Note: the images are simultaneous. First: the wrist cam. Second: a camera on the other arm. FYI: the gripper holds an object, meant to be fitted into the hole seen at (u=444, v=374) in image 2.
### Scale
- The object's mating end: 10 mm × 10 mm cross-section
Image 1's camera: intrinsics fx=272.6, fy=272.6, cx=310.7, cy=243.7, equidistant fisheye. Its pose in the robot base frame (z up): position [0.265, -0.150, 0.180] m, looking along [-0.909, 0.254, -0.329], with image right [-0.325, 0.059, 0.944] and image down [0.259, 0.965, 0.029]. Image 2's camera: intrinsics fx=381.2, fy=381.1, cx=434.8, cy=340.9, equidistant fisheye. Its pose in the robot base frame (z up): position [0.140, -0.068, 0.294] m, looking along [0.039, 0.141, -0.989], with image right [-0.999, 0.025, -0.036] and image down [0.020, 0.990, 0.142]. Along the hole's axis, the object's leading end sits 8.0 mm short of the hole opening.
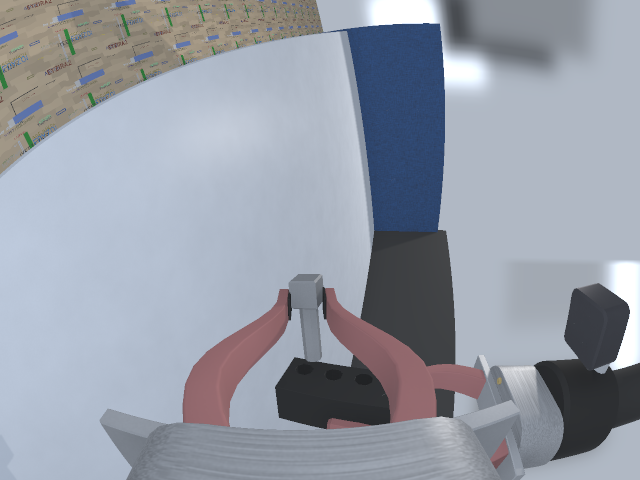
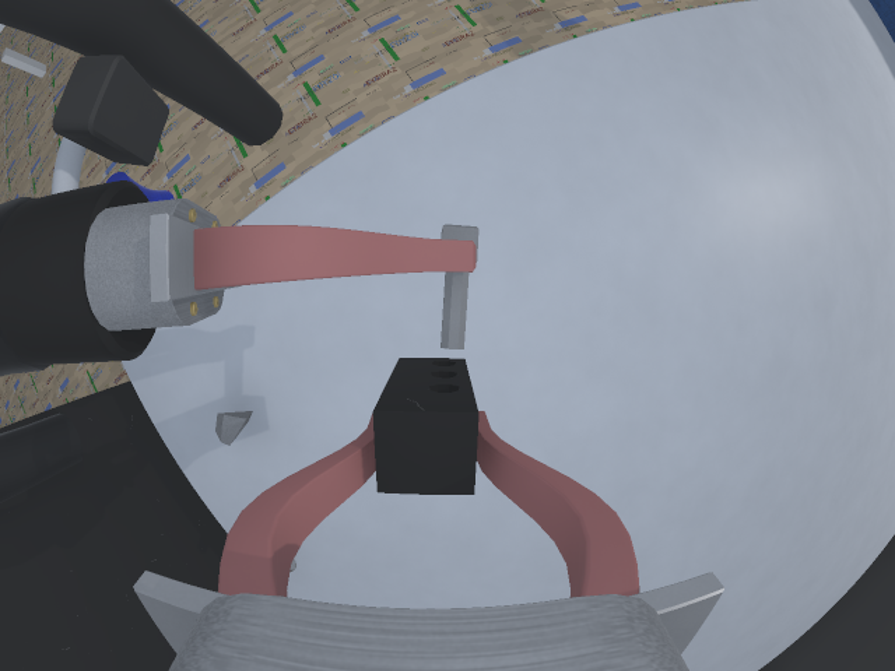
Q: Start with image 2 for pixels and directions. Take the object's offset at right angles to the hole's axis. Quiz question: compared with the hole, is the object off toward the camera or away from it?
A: Away from it
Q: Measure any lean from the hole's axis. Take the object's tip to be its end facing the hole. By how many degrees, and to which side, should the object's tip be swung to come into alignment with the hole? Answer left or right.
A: 3 degrees, right
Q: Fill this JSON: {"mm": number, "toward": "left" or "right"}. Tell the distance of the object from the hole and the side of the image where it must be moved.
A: {"mm": 3.2, "toward": "left"}
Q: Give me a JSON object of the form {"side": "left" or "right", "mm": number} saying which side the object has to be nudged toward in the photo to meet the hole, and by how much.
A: {"side": "left", "mm": 3.2}
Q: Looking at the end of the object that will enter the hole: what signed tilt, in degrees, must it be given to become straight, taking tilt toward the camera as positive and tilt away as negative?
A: -5°
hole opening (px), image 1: (333, 374)
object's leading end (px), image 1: (313, 357)
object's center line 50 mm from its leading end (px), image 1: (306, 281)
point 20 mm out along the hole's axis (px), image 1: (334, 348)
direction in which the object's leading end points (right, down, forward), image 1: [0.08, 0.98, 0.16]
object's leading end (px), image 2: (452, 348)
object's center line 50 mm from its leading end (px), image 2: (459, 233)
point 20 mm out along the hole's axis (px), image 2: (444, 324)
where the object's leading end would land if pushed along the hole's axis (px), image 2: (451, 365)
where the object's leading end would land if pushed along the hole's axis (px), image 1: (313, 367)
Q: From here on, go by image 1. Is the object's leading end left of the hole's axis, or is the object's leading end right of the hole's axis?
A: left
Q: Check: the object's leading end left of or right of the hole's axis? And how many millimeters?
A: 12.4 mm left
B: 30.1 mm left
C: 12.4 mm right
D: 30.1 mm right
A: A
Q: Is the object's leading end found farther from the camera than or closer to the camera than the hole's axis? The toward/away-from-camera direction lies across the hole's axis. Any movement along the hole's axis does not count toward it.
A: farther
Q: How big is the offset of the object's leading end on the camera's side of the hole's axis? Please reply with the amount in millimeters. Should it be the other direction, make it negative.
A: -7.0
